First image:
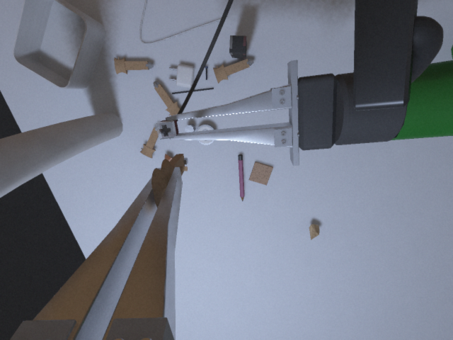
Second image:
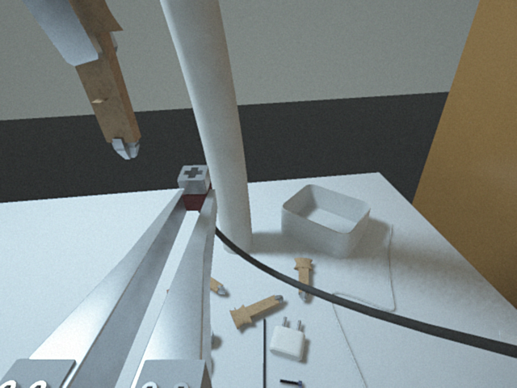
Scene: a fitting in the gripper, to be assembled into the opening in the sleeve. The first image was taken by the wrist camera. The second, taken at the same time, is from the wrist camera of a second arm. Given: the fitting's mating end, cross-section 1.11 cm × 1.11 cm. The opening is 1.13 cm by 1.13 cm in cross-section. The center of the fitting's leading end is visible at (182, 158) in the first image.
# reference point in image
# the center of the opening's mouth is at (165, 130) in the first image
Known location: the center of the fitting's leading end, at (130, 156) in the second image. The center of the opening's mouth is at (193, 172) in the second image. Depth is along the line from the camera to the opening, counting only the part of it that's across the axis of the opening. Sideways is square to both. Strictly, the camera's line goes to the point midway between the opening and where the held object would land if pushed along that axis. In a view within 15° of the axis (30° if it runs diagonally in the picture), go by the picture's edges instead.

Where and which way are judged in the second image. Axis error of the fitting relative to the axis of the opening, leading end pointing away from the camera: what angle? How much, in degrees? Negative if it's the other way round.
-1
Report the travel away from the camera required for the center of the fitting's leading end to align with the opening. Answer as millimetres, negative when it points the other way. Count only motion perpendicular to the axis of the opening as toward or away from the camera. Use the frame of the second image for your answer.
5.1
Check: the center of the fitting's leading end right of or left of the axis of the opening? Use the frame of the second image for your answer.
Left
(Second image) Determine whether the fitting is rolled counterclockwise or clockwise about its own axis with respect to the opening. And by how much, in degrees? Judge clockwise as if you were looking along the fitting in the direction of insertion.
Clockwise, 4°
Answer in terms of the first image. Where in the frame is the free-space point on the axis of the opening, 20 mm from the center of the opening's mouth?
(159, 134)
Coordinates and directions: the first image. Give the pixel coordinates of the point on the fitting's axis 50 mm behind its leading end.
(169, 177)
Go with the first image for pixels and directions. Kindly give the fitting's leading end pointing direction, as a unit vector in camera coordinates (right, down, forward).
[0.01, -0.31, 0.95]
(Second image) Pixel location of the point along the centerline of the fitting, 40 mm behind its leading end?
(99, 71)
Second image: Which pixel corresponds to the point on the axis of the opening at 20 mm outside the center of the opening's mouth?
(186, 142)
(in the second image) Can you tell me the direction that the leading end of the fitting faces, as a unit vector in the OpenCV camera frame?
[0.03, 0.79, 0.61]
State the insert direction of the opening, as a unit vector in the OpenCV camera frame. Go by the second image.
[0.04, 0.78, 0.62]
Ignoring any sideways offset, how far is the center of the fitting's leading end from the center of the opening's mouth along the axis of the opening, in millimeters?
22.0 mm
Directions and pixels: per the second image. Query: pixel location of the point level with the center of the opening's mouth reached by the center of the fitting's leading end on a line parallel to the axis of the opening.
(143, 190)
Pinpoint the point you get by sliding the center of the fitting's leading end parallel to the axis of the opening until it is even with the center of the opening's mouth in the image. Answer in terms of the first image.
(186, 152)
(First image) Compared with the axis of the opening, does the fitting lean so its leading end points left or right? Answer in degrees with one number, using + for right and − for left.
1
